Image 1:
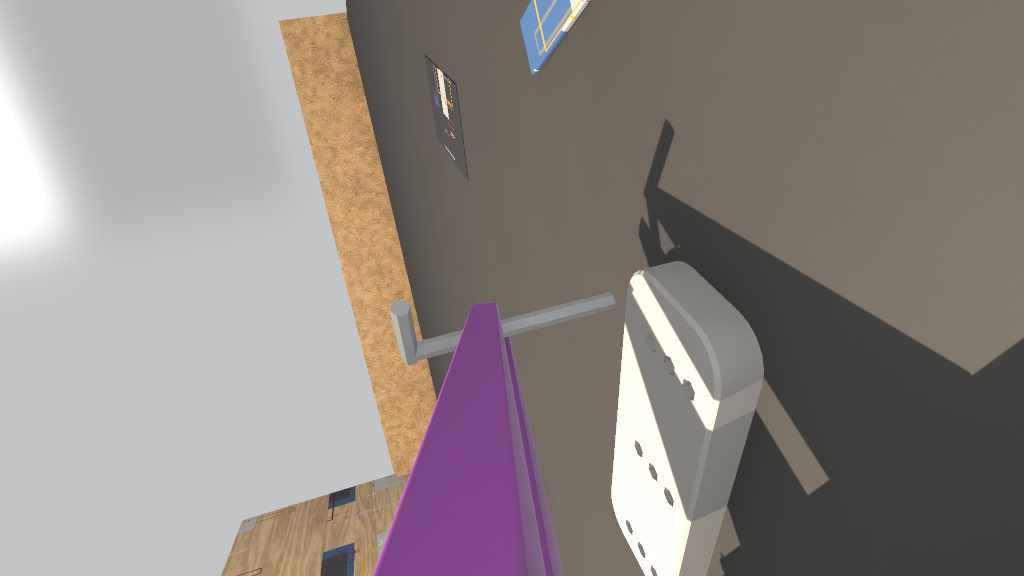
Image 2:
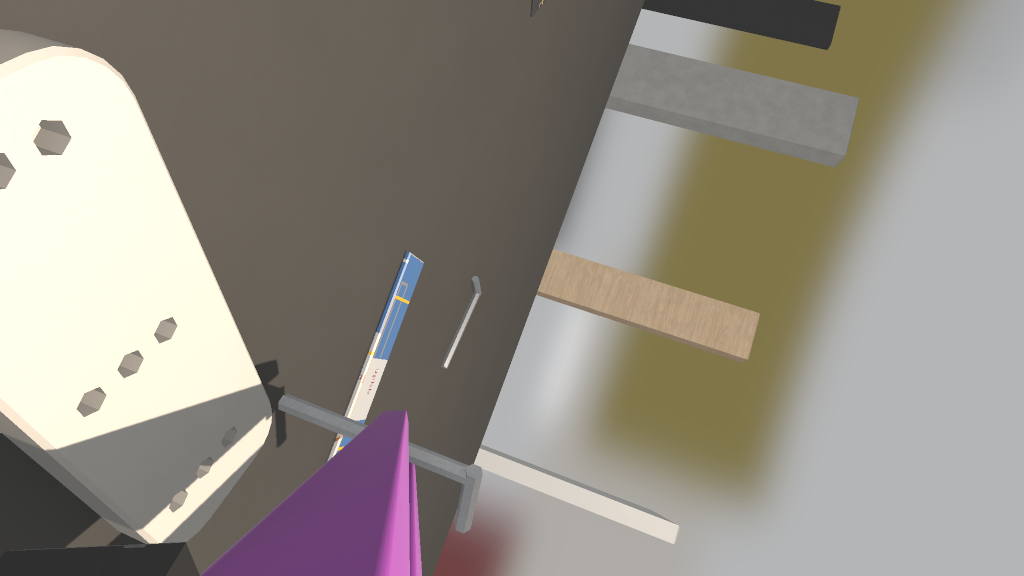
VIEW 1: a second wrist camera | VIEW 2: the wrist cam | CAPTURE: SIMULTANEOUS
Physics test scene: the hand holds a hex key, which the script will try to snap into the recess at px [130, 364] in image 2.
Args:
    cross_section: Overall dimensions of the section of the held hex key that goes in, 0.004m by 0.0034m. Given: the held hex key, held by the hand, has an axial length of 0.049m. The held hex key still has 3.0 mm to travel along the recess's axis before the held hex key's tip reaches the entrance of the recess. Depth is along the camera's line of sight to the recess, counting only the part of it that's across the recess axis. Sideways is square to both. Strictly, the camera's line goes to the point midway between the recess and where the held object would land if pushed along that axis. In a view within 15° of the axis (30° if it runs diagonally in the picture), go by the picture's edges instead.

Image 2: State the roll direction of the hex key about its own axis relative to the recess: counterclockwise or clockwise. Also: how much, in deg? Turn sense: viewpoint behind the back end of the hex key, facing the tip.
Clockwise, 17 deg
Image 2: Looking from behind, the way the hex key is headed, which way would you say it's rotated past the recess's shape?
Clockwise.
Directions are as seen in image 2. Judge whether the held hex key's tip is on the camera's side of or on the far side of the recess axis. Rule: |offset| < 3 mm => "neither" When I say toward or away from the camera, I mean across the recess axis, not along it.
Far side
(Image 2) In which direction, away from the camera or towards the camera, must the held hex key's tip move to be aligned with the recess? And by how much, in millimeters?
Towards, 45 mm
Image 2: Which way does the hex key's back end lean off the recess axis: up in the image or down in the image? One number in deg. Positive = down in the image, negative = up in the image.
0
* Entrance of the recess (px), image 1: (653, 471)
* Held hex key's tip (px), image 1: (612, 299)
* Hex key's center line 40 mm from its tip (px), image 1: (443, 344)
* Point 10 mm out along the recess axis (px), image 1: (616, 484)
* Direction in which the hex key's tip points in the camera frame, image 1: [0.95, -0.23, 0.22]
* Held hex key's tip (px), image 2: (282, 401)
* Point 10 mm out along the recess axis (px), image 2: (184, 385)
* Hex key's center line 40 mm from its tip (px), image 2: (441, 464)
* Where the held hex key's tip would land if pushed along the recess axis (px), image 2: (271, 396)
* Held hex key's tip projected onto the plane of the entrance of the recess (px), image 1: (624, 296)
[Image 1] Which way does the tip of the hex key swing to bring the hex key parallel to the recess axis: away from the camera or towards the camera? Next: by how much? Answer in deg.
0 deg
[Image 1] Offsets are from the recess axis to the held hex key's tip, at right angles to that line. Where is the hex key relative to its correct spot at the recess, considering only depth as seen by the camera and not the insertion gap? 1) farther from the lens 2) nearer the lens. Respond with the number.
2
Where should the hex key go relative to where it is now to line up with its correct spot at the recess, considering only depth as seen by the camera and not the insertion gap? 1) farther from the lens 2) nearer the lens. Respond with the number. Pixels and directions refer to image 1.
1
